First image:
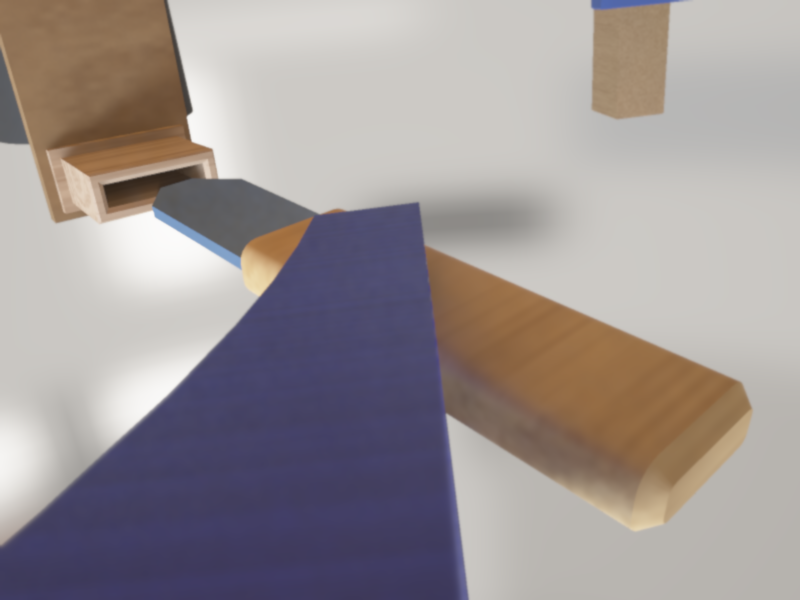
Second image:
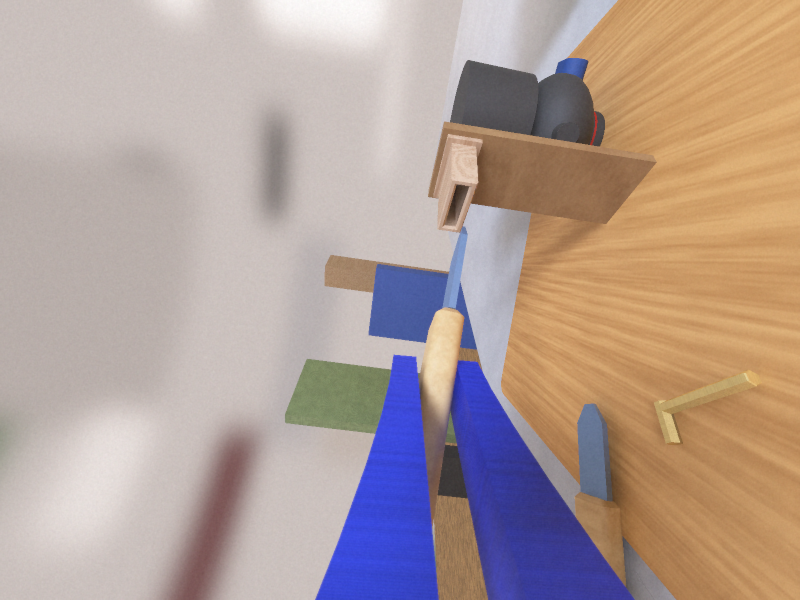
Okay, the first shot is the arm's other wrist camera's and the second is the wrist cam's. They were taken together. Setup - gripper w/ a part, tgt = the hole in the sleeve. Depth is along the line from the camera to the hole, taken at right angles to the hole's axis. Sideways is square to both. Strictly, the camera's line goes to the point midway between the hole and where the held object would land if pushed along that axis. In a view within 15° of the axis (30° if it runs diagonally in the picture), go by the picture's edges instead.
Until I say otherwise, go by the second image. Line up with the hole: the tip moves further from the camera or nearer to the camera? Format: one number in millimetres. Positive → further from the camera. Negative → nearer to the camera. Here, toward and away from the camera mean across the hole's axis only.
-0.6

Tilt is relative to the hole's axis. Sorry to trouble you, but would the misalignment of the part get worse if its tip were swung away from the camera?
No

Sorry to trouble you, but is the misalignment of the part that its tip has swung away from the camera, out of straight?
No

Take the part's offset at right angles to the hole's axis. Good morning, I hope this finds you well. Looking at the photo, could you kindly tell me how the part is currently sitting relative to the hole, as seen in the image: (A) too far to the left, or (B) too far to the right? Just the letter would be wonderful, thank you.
B

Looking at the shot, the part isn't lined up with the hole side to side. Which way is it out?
Right

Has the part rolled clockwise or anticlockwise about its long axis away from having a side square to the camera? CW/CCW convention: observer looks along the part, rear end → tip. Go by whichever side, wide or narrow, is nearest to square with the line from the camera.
clockwise

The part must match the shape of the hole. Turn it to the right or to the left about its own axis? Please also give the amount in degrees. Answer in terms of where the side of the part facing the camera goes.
1° right

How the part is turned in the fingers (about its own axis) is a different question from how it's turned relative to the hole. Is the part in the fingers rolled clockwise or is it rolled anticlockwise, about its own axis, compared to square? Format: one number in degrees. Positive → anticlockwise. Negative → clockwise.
0

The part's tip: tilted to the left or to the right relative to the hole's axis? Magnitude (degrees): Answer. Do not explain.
9° right

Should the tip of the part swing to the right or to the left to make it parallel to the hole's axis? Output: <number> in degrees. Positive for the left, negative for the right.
9
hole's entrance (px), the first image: [158, 185]
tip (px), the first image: [177, 185]
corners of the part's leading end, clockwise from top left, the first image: [160, 187], [192, 178], [193, 183], [161, 193]
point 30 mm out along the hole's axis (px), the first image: [215, 216]
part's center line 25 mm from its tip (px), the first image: [251, 224]
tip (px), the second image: [461, 231]
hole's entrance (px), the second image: [456, 208]
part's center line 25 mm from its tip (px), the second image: [451, 289]
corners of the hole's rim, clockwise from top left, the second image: [456, 186], [469, 187], [455, 228], [444, 226]
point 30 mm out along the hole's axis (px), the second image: [456, 268]
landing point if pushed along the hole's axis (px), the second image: [461, 209]
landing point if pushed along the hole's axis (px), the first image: [156, 175]

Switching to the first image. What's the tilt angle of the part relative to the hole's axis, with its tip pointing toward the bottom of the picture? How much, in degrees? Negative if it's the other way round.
0

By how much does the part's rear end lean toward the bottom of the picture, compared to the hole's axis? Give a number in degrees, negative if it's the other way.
0

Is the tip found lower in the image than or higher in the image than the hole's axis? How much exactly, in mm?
1.6 mm higher
